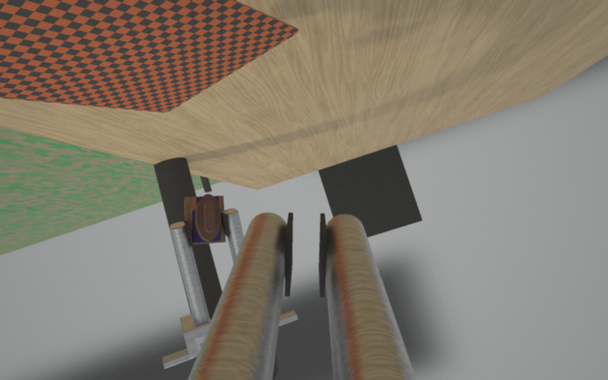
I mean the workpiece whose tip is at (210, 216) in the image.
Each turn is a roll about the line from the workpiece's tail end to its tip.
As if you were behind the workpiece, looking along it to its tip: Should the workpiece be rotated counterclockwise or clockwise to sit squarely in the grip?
clockwise

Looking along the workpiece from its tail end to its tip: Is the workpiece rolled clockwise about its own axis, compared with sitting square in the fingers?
no
